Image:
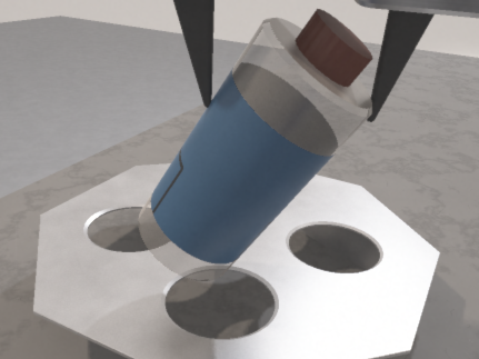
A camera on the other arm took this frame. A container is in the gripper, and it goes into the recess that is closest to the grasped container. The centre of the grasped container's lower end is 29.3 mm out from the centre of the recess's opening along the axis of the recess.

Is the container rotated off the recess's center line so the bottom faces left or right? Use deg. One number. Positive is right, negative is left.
-29.5
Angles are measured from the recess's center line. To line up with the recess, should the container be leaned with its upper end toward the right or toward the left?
Its upper end should be leaned toward the left.
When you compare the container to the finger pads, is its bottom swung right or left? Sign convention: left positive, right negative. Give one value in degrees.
31.0
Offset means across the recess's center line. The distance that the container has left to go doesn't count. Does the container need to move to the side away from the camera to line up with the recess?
No
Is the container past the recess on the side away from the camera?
Yes
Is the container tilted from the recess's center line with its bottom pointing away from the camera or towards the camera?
Away
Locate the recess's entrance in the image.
[220, 298]
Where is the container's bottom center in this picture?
[184, 240]
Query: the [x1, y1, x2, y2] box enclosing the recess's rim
[165, 267, 275, 337]
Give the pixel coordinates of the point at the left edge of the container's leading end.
[140, 222]
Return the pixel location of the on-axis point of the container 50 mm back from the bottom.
[238, 171]
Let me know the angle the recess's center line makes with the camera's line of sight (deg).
50.9 degrees
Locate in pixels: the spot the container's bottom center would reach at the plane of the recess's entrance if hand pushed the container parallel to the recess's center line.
[185, 286]
